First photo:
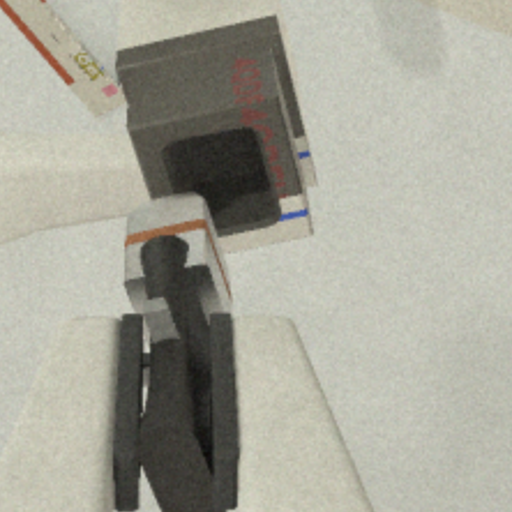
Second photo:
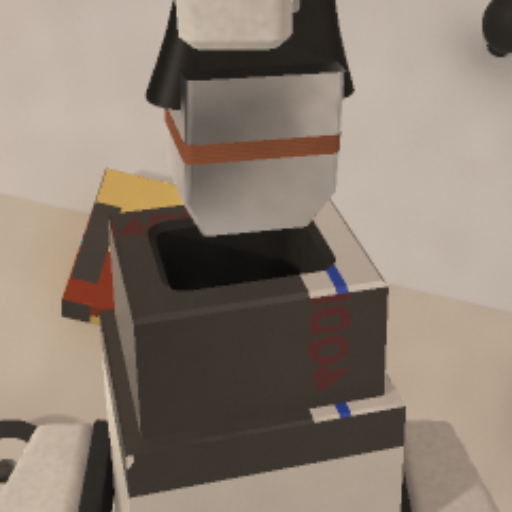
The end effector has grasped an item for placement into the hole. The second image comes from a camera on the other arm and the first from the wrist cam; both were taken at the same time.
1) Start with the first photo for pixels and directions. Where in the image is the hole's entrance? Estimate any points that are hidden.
[223, 184]
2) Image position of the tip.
[178, 224]
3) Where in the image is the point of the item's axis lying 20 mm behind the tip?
[181, 360]
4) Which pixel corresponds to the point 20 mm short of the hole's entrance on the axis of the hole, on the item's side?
[230, 301]
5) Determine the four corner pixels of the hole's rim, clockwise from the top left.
[165, 147], [253, 128], [278, 220], [193, 238]
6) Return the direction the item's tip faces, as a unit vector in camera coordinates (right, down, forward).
[-0.04, -0.48, 0.87]
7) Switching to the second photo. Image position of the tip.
[246, 212]
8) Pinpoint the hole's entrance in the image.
[239, 245]
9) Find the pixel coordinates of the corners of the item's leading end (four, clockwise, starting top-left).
[186, 198], [287, 190], [309, 226], [202, 236]
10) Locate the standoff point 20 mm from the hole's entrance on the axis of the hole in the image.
[234, 35]
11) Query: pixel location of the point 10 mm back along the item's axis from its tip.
[251, 100]
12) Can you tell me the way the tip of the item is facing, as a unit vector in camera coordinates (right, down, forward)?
[-0.04, 0.93, 0.36]
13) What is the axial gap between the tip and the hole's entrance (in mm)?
6
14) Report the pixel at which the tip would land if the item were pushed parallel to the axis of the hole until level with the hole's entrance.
[248, 278]
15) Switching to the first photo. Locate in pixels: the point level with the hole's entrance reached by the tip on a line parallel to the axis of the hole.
[178, 190]
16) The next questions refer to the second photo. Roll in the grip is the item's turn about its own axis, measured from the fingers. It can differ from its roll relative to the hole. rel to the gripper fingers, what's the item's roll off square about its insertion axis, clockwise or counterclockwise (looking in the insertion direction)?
counterclockwise
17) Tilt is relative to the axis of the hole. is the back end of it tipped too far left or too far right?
right
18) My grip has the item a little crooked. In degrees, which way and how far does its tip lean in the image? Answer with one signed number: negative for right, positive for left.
3°
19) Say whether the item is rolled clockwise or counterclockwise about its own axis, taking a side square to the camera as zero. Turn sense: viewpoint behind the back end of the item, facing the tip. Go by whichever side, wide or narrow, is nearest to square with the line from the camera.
counterclockwise
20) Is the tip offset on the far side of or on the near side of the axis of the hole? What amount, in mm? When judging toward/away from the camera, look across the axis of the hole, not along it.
5 mm to the near side
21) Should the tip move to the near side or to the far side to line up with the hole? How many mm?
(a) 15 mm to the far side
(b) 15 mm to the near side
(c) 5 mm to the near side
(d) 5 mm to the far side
d
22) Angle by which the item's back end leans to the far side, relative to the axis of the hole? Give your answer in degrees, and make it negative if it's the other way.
1
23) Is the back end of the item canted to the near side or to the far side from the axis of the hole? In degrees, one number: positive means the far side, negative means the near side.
1
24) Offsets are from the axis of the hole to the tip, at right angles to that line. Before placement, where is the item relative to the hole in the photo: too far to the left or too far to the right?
It's too far to the right.
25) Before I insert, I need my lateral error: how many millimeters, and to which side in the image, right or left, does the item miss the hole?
1 mm, right
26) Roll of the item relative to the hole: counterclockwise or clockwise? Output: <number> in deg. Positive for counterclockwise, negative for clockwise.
1
